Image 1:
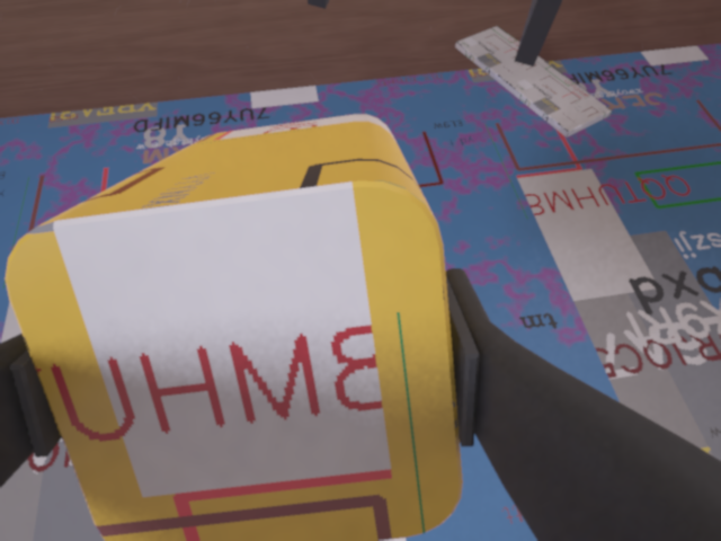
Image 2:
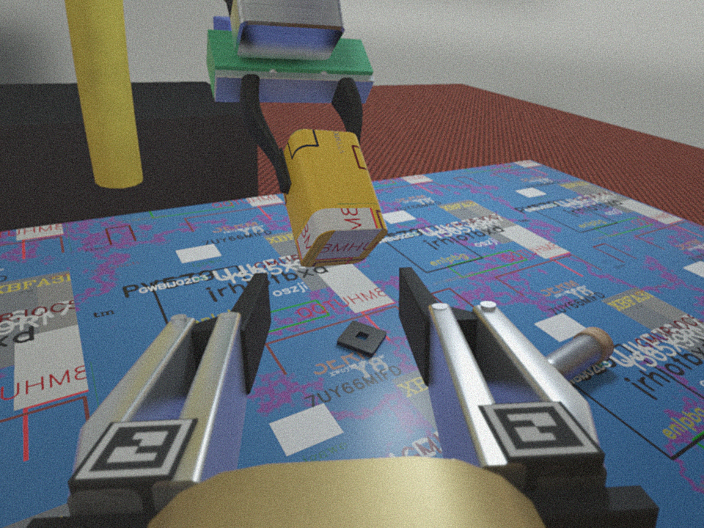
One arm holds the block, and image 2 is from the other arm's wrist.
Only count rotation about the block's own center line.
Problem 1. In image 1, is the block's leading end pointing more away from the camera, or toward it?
away
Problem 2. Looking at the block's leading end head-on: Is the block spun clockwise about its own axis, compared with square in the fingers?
yes
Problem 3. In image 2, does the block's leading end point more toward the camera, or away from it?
toward
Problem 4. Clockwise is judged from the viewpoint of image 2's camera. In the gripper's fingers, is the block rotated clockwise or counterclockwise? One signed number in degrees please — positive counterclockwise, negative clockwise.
-6.2
